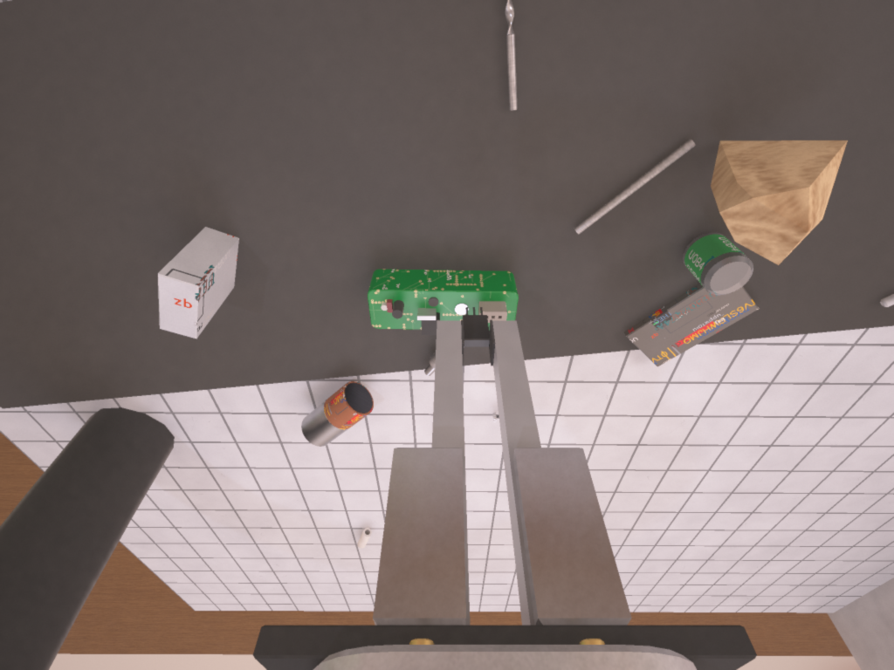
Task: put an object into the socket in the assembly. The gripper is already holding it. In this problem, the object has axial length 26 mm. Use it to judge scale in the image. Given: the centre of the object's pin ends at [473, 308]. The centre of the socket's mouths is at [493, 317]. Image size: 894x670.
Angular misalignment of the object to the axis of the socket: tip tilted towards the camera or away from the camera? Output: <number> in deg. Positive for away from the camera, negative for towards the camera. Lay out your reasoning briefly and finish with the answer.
If it were straight, the object would be seen about 36° from end-on
It's seen about 36° from end-on
Its tail end leans 36 - 36 = 0°
=> 0
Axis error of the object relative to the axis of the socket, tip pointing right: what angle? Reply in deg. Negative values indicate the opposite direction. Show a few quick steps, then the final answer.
Tip at [473, 308]
20 mm back along its center line: [475, 334]
If it were straight, that would be at [475, 334]
The difference has a component of 0.2 px right
At about 2.24 px/mm, that's 0.2 / 2.24 = 0.1 mm
Its tail end leans asin(0.1 / 20) = 0° that way
=> 0
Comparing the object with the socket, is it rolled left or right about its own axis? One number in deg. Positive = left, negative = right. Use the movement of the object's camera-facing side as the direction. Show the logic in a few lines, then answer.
Across its tip, its midline runs from [465, 308] to [482, 308]
Matched to the socket, that would run from [465, 307] to [482, 308]
So it's rolled about 1° left
=> 1
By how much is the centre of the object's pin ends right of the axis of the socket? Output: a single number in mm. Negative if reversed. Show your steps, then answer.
Tip at [473, 308], socket at [493, 317]
Gap along the axis ≈ 9.5 mm
Pushed straight in, it lands at [473, 296]
Its miss has a component of 18.0 px left
Scale that way ≈ 1.96 px/mm
Offset = 18.0 / 1.96 = 9.2 mm
=> -9.2
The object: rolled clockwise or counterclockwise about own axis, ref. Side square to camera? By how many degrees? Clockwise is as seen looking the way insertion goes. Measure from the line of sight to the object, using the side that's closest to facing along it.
6 deg clockwise
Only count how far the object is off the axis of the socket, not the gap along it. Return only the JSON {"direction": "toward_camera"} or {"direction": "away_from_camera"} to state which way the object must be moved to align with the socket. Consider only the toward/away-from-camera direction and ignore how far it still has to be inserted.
{"direction": "away_from_camera"}
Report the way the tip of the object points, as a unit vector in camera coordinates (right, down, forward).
[-0.01, -0.64, 0.77]
